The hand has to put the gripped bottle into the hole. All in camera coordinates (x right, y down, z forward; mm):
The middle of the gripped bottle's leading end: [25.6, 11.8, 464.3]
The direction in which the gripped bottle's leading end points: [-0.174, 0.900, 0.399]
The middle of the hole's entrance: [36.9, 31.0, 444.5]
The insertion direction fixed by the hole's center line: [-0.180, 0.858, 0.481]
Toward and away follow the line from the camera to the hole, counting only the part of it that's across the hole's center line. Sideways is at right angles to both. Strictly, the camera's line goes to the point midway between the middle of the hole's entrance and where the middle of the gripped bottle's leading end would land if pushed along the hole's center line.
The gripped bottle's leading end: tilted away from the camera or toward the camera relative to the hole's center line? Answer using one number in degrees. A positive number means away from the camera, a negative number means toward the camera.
-5
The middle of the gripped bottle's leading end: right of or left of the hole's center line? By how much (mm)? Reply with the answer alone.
Left, 17.2 mm
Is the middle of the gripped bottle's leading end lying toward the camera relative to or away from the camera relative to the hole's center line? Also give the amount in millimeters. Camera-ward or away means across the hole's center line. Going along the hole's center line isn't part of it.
Away, 23.9 mm
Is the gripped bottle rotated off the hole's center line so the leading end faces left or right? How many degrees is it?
Right, 1°
